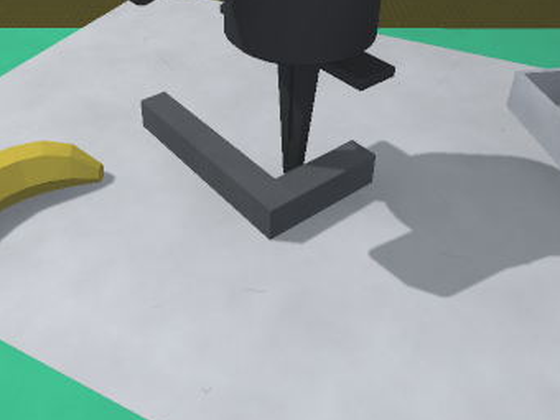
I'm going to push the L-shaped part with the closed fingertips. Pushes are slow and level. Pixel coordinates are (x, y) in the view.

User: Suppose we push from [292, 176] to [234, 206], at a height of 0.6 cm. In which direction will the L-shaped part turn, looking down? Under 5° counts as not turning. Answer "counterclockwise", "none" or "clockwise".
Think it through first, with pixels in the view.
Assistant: In the view, it goes mostly left.
The center of mass is at [245, 164]. Projected to the push's height, it's at [245, 169].
The push's line passes below the center of mass.
Pushing left, below the center of mass, turns it clockwise.
Answer: clockwise
